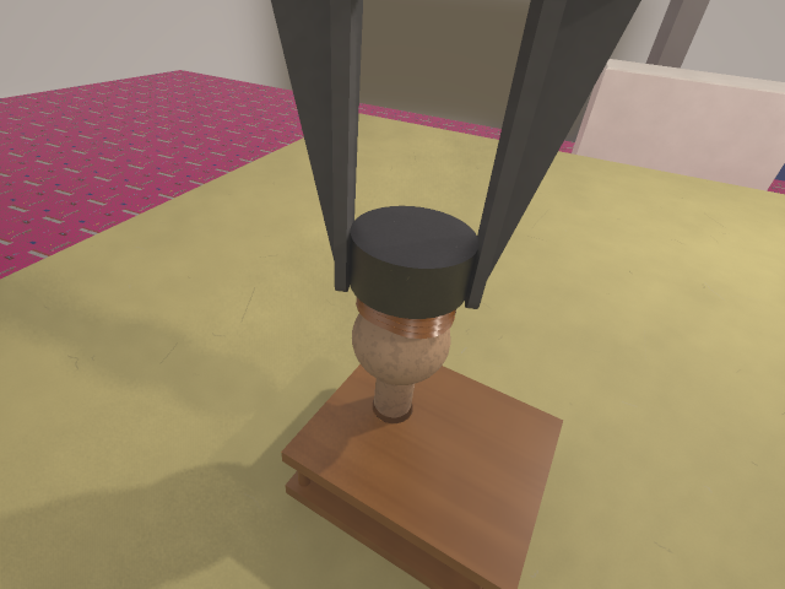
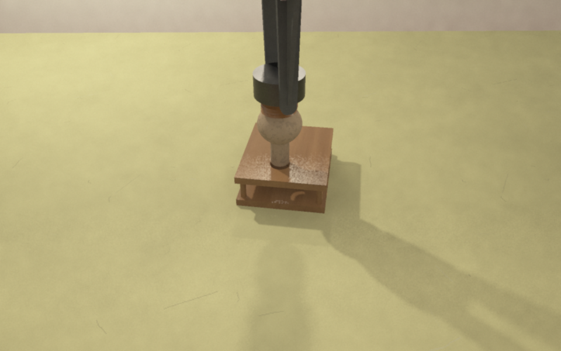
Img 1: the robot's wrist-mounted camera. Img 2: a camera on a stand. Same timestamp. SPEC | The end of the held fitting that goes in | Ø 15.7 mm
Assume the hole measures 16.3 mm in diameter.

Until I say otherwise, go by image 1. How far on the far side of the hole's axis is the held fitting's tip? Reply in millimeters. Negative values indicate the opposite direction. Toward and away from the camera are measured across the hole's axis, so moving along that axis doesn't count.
0.0
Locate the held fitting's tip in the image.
[392, 402]
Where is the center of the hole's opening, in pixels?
[392, 406]
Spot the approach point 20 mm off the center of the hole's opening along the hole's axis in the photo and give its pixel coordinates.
[396, 373]
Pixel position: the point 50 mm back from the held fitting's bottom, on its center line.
[404, 309]
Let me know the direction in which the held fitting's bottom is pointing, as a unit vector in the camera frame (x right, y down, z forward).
[-0.09, 0.80, 0.59]
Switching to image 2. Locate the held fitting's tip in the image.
[280, 161]
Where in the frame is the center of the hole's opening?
[280, 163]
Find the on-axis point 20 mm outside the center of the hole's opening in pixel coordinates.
[279, 143]
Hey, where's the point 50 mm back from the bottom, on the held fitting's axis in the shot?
[279, 108]
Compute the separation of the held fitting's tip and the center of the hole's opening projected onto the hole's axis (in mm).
2.3 mm
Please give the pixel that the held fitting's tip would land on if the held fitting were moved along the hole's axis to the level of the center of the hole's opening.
[280, 163]
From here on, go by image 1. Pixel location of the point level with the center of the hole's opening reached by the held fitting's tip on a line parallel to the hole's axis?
[392, 406]
